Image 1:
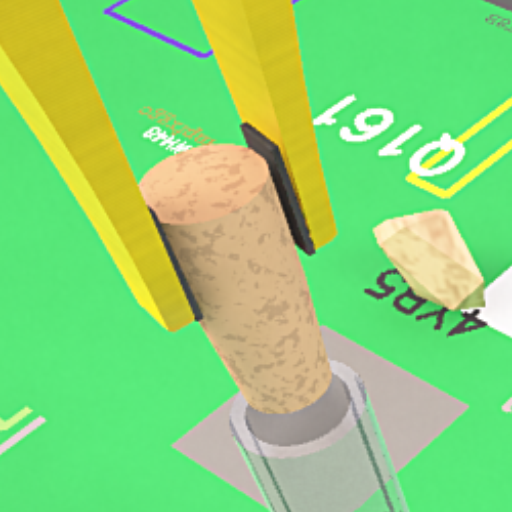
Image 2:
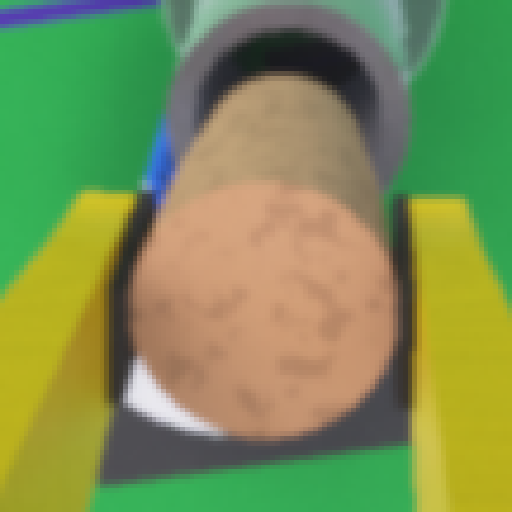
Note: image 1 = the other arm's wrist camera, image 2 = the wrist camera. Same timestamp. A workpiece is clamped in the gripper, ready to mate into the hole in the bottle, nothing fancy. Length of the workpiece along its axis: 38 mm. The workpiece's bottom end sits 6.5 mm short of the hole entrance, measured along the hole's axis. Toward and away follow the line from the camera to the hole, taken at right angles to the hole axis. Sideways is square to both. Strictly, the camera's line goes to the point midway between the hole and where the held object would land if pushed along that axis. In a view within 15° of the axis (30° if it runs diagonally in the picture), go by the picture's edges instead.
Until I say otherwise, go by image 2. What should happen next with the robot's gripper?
Shift the workpiece 1 mm toward the viewer. Then push it straight in.
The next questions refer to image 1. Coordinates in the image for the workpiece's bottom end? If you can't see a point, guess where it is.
(287, 382)
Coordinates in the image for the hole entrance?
(298, 406)
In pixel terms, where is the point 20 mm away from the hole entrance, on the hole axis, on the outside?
(259, 315)
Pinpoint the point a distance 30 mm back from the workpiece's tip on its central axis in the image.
(222, 230)
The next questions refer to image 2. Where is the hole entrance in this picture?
(288, 121)
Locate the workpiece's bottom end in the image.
(282, 153)
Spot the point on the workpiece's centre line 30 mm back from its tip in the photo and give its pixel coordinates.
(268, 270)
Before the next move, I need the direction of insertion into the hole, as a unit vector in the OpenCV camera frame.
[-0.01, -0.21, 0.98]
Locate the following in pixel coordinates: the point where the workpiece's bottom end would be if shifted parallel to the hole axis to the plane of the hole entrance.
(284, 131)
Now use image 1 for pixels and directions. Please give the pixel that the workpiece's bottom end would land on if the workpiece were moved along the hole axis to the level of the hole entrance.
(299, 410)
